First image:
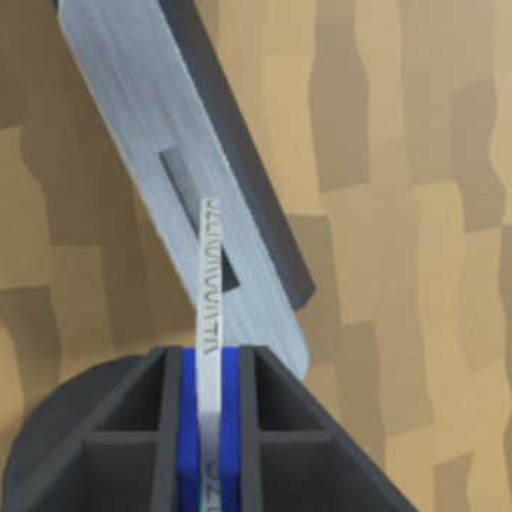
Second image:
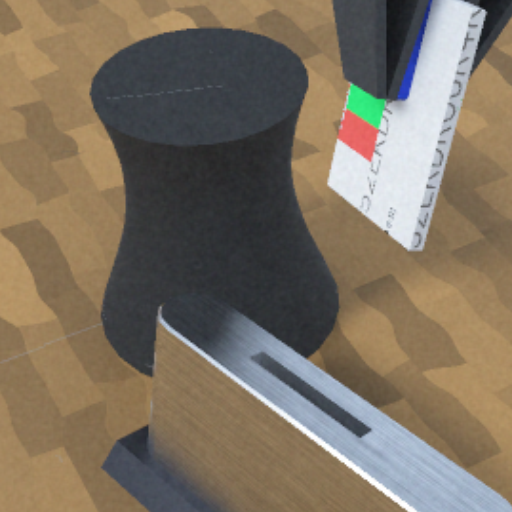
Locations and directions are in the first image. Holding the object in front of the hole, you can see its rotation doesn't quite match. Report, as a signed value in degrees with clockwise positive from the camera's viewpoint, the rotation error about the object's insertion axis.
+21 degrees

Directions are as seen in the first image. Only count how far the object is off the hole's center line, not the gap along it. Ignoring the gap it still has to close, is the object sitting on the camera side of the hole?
Yes

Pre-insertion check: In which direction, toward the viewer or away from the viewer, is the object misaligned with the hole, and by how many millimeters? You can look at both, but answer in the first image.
Toward the viewer, 5.0 mm

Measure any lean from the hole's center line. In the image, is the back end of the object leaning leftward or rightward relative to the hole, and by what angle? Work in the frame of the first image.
Leftward, 8°

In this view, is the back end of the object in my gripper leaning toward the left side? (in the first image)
Yes

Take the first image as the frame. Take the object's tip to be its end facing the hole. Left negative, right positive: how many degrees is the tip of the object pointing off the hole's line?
8°

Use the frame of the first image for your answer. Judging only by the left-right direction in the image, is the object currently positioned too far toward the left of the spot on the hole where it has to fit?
Yes

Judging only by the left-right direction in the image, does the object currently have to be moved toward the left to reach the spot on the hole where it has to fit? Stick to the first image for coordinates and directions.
No

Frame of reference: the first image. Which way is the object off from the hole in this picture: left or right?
left

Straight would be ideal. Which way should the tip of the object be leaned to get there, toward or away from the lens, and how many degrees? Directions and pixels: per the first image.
Away from the lens, 5°
